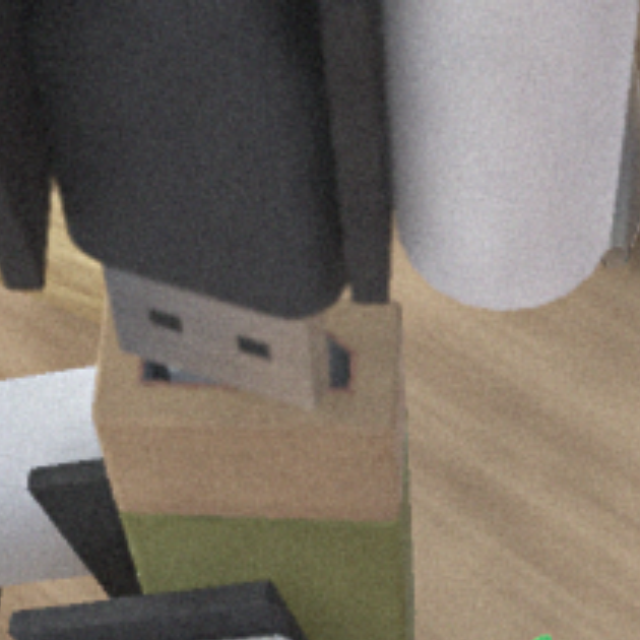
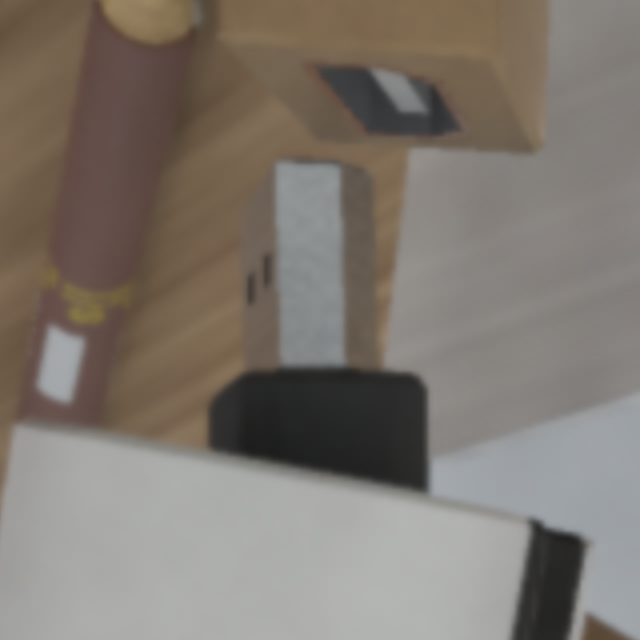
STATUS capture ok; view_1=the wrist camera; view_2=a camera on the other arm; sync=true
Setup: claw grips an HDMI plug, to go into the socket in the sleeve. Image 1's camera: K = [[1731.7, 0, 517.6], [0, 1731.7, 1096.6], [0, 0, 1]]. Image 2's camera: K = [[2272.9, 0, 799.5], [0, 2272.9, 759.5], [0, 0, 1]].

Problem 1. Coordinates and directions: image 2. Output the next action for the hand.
Swing the HDMI plug's back end 3.8° to the left, pivoting on its tip. Twist it 18.9° anticlockwise, as seen from its back end. Move the HDMI plug 4 mm to the right. Then slide it straight in.
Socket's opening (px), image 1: (248, 356)
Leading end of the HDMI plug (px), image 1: (231, 360)
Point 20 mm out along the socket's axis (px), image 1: (208, 113)
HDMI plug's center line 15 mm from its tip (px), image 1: (201, 164)
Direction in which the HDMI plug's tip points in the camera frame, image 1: [-0.04, 0.38, 0.93]
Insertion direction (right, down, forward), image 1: [-0.03, 0.31, 0.95]
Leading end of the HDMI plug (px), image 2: (306, 186)
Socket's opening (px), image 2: (395, 104)
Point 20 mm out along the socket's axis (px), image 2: (378, 544)
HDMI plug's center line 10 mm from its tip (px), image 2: (312, 408)
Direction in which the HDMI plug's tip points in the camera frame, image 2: [-0.01, -1.00, -0.08]
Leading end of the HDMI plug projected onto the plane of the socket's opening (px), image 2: (309, 97)
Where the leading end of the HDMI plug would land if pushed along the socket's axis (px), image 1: (238, 401)

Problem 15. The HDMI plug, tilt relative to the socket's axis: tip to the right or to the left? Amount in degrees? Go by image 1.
1.1° left
